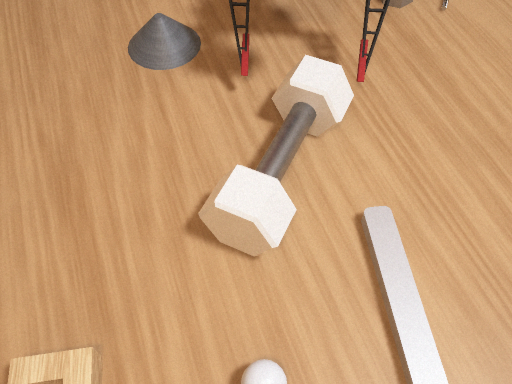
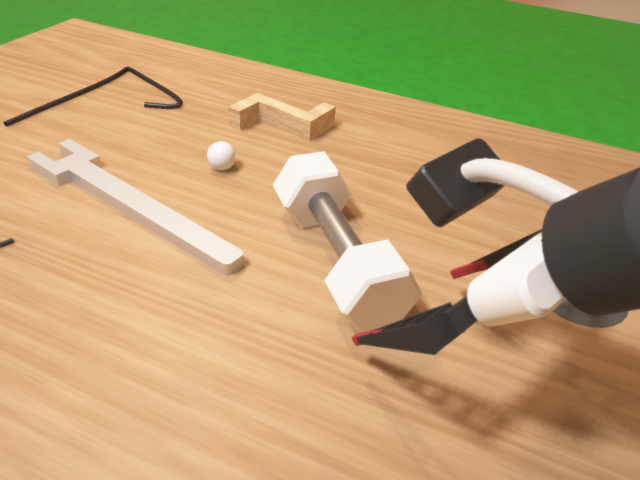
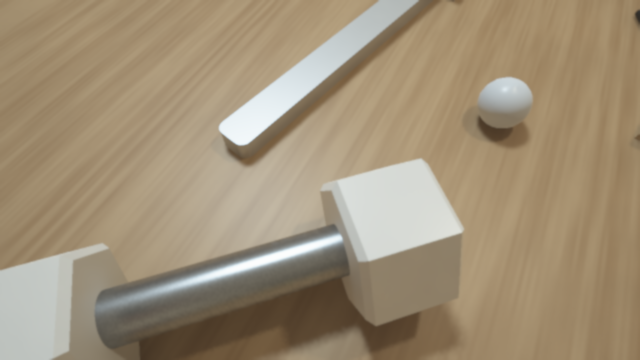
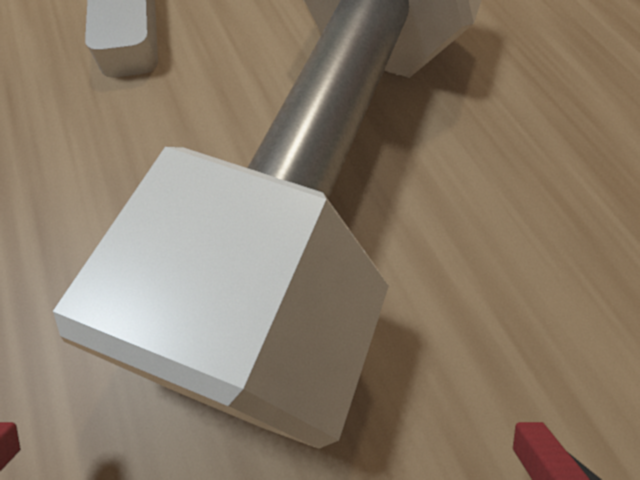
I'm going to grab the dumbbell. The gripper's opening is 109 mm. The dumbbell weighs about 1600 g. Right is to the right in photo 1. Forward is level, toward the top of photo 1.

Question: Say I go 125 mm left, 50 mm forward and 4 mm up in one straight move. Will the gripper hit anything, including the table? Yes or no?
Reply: No
